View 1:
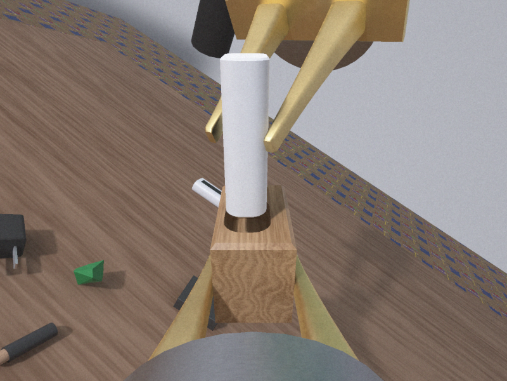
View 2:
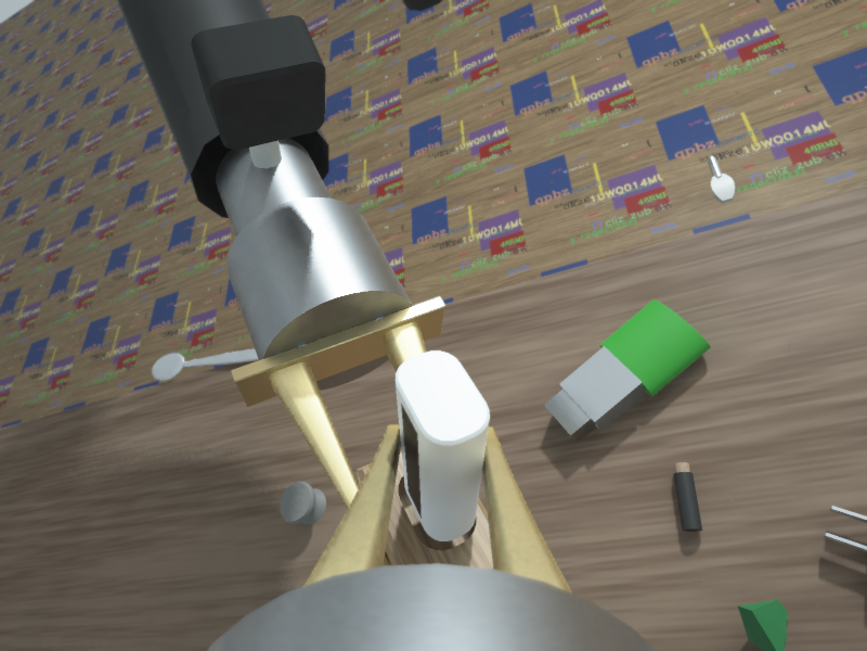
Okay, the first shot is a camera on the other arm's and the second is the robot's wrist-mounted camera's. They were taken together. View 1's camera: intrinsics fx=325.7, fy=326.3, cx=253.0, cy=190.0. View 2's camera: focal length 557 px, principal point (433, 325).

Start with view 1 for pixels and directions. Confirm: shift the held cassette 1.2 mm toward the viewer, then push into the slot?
Yes. It's already straight, so go ahead.
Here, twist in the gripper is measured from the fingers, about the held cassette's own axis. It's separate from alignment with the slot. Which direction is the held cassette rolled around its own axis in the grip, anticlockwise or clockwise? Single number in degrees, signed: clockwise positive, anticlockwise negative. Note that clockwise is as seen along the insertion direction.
-27
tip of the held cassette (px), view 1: (246, 202)
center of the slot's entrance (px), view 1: (247, 213)
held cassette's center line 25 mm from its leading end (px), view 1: (246, 149)
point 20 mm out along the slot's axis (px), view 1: (247, 172)
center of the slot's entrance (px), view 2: (436, 503)
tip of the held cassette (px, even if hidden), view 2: (439, 499)
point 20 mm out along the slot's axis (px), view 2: (436, 476)
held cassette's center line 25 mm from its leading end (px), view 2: (440, 463)
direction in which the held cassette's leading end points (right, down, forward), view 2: [0.00, 0.66, 0.75]
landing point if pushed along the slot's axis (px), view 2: (439, 506)
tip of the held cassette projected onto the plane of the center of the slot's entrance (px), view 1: (246, 212)
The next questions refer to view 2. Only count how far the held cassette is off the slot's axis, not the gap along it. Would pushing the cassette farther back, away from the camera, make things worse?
No
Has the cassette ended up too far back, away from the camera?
No
